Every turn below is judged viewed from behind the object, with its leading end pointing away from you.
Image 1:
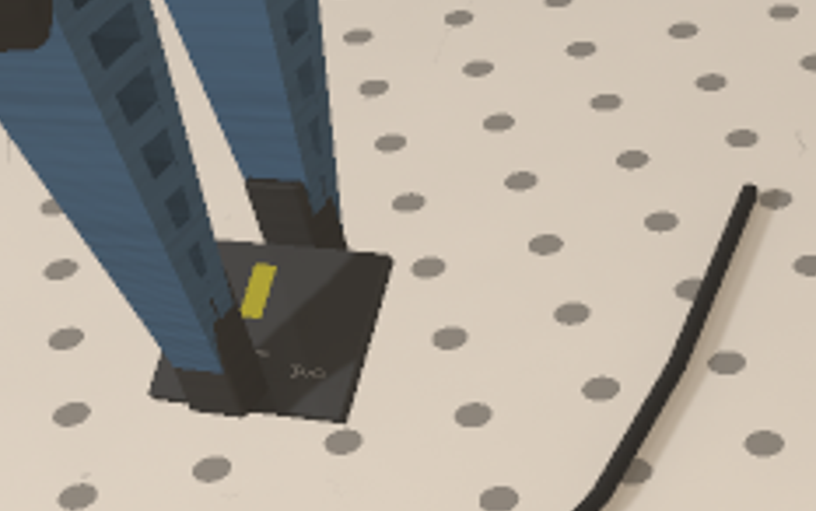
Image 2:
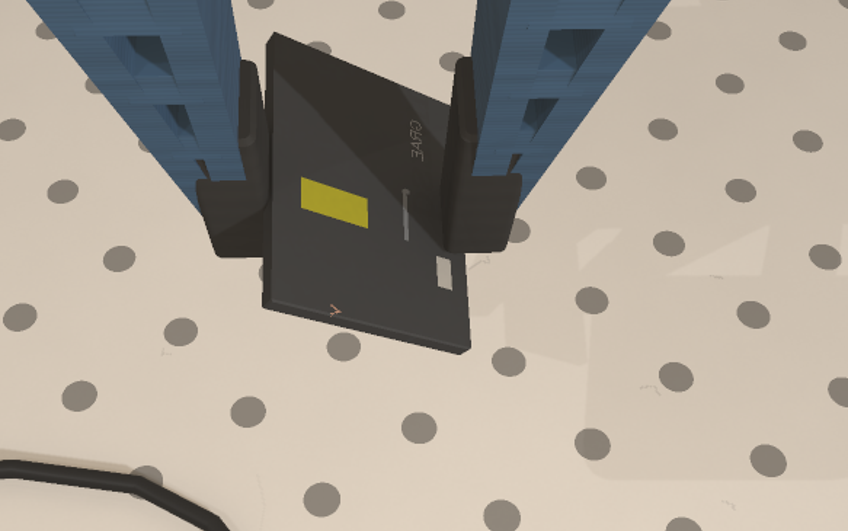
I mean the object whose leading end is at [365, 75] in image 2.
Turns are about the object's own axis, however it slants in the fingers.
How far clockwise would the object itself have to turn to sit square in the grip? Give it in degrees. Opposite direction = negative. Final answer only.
-32

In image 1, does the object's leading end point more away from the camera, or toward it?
Toward

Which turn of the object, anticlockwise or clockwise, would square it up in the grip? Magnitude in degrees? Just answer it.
32 degrees anticlockwise
